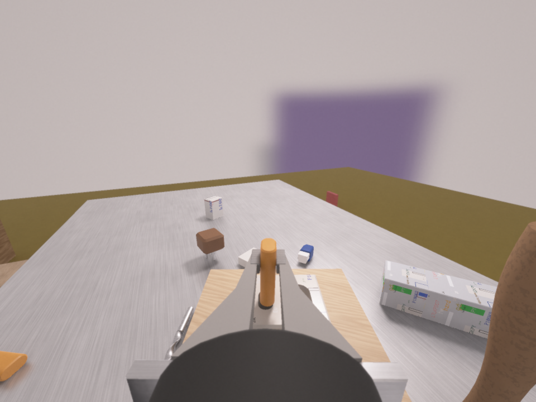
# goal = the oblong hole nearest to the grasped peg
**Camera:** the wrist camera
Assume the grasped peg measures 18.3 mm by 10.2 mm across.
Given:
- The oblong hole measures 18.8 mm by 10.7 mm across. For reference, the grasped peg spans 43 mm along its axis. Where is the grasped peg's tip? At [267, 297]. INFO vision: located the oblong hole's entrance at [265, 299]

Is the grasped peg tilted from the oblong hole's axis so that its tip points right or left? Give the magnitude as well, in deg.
1° left
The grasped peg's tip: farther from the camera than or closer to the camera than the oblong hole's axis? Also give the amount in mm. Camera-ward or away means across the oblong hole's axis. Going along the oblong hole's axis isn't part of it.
0.0 mm
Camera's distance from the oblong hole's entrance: 17.3 cm
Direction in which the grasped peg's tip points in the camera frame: [-0.02, 0.94, 0.33]
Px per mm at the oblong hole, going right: 1.4
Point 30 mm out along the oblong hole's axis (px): [265, 263]
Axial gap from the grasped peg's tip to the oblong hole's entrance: 1.7 mm
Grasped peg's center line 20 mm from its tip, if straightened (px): [267, 274]
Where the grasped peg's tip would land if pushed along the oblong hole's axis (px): [267, 299]
